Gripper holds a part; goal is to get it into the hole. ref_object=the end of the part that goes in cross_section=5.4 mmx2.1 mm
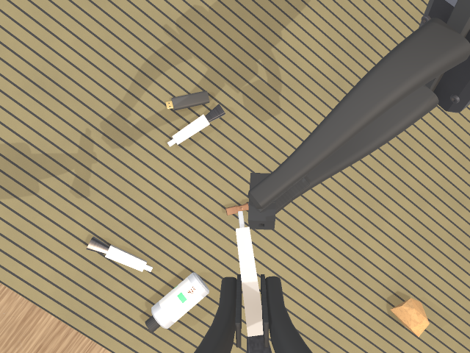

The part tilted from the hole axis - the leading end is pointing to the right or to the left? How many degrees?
left, 11°
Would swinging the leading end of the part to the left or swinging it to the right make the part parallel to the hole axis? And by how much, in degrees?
right, 11°
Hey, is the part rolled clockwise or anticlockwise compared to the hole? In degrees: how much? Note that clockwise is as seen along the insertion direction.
Hard to tell from this view: probably between 32° clockwise and 5° anticlockwise. I'd look again from closer, or from another side.
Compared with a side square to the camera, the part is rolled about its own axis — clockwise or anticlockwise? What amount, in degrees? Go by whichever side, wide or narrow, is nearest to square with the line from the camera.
Unclear from this view: probably between 28° clockwise and 10° anticlockwise. A closer look or another angle would help.
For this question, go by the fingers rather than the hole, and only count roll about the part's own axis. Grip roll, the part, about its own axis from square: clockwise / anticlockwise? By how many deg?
Hard to tell from this view: somewhere between 27° clockwise and 10° anticlockwise. I'd look again from closer, or from another side.
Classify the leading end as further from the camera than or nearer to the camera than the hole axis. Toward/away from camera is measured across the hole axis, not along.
nearer
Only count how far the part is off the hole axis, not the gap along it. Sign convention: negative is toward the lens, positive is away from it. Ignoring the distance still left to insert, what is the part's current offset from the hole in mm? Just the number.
-21
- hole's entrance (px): (261, 225)
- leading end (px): (240, 212)
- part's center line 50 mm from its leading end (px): (257, 337)
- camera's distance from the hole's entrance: 18.6 cm
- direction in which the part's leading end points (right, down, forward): [-0.12, -0.92, 0.36]
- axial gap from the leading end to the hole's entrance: 1 mm
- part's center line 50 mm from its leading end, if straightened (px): (232, 338)
